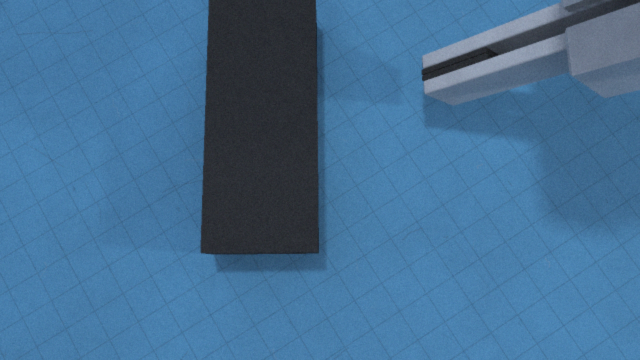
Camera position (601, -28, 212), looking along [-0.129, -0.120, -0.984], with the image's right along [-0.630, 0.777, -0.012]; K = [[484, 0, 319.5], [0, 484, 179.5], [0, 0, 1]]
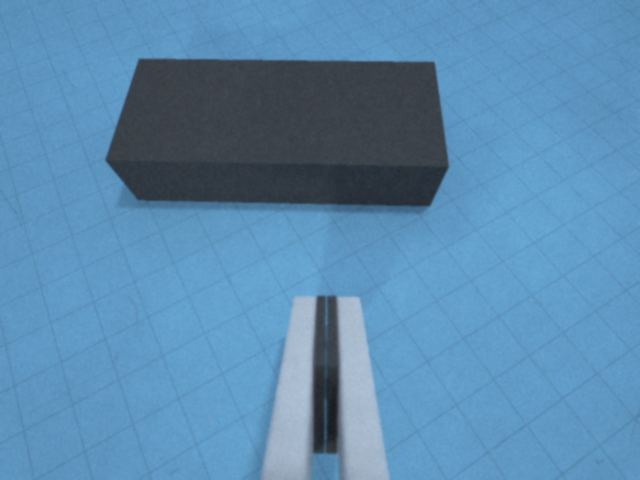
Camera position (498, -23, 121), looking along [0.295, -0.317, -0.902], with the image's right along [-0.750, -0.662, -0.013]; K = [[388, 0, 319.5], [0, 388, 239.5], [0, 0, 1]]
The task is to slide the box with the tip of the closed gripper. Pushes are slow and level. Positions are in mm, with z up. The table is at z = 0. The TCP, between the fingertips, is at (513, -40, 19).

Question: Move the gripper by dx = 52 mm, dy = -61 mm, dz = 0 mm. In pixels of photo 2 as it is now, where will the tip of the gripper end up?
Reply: (328, 103)

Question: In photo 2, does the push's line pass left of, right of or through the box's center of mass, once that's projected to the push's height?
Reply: Right of it

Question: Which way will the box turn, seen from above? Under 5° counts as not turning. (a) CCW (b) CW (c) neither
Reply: a

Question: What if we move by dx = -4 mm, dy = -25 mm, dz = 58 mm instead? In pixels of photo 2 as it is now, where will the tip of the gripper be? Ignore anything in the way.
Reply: (460, 139)
